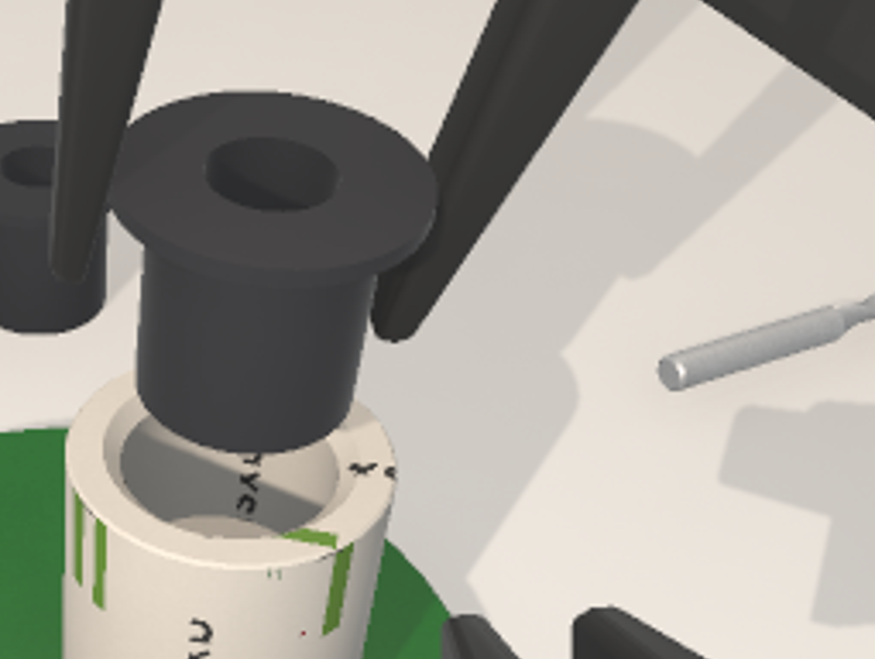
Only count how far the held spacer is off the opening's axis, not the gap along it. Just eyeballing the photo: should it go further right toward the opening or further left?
It should go further left.

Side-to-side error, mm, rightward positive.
0.6 mm

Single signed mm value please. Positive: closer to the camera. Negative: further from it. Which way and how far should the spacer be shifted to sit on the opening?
1.5
